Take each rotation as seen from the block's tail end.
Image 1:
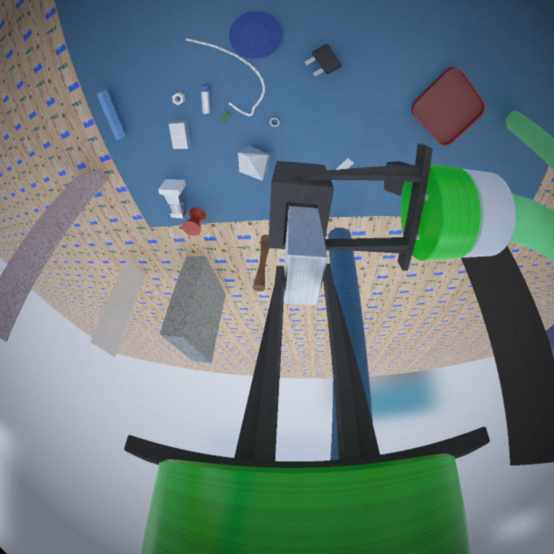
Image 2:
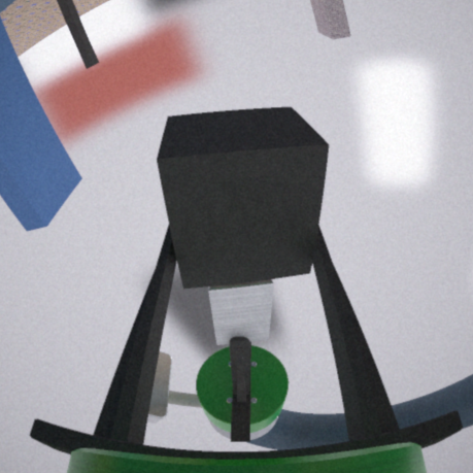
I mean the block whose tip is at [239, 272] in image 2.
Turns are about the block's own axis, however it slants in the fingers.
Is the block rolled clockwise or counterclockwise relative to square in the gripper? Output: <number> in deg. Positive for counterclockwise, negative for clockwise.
-8
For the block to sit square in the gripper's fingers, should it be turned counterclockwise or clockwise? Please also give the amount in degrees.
counterclockwise, 8 deg
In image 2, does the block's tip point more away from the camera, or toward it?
toward
